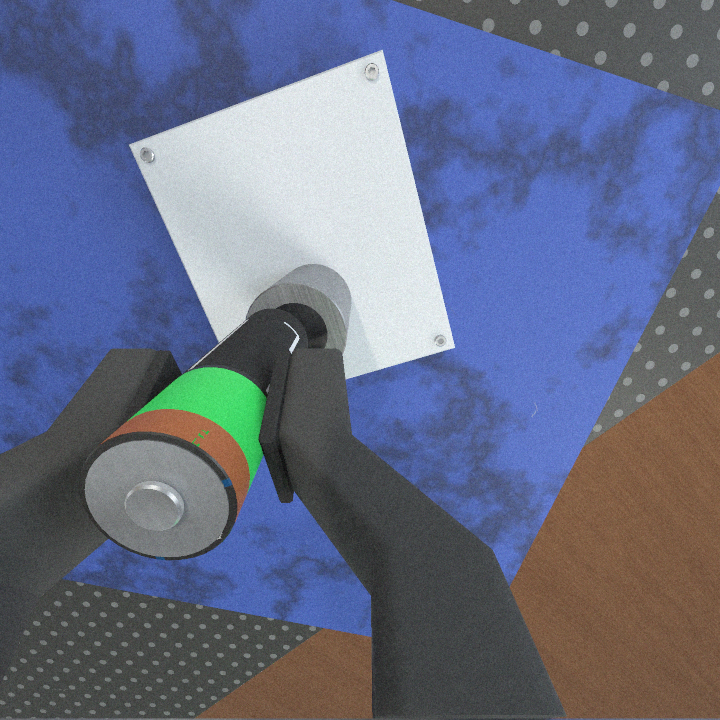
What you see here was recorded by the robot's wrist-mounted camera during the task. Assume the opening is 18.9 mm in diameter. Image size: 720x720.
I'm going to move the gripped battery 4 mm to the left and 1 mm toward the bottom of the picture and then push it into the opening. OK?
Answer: Not yet. That move goes the wrong way. Shift the gripped battery 4 mm to the right and 1 mm toward the bottom of the picture. Then guide it straight in.

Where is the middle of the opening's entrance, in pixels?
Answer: (295, 334)

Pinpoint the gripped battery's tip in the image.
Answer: (274, 341)

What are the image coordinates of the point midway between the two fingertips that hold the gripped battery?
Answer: (237, 386)

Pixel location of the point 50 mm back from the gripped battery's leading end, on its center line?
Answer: (205, 436)

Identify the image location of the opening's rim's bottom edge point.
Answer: (297, 364)

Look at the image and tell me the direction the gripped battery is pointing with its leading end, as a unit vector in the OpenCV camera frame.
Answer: [0.00, -0.34, 0.94]

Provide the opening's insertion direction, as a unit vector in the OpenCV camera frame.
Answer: [0.00, -0.34, 0.94]

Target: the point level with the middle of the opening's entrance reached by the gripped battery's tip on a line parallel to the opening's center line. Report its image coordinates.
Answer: (281, 331)

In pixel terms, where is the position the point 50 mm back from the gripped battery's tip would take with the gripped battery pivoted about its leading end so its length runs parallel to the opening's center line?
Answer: (205, 436)

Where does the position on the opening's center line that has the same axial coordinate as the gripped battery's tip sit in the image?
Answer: (289, 344)
